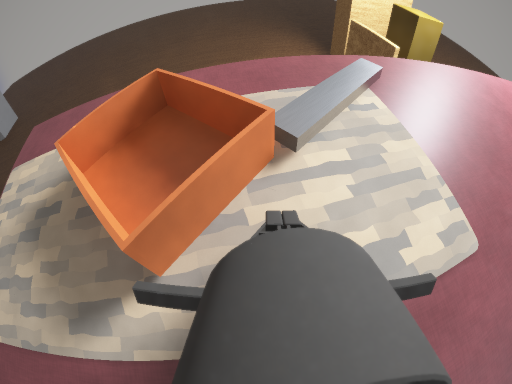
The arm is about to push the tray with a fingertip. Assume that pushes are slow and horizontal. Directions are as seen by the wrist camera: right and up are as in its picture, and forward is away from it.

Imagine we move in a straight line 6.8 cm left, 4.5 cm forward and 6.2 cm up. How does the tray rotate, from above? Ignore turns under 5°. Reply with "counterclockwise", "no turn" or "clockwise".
counterclockwise
